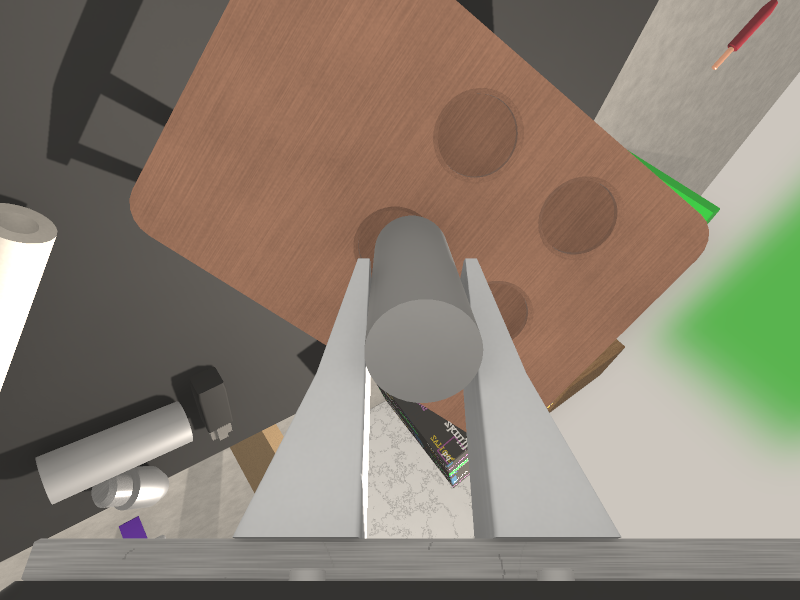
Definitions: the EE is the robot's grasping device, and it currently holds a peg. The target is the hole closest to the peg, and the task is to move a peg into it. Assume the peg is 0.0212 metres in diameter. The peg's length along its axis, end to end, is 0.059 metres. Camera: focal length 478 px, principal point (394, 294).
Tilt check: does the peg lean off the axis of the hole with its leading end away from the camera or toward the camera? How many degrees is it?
toward, 1.0 degrees

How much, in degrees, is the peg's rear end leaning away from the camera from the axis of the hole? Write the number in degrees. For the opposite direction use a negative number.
1.0

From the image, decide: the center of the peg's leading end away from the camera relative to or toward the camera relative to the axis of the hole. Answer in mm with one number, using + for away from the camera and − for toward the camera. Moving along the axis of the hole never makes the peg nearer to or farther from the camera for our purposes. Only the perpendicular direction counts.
1

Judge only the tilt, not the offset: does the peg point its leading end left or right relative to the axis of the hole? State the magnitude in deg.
left, 0.4 degrees
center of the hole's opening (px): (394, 247)
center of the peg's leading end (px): (411, 251)
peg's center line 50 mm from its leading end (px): (420, 330)
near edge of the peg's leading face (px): (409, 215)
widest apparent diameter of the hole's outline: 74 px
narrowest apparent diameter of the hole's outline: 71 px
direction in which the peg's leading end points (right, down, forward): [-0.01, -0.39, 0.92]
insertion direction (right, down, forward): [0.00, -0.38, 0.93]
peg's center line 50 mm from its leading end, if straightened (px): (419, 327)
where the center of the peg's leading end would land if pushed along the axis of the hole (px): (410, 249)
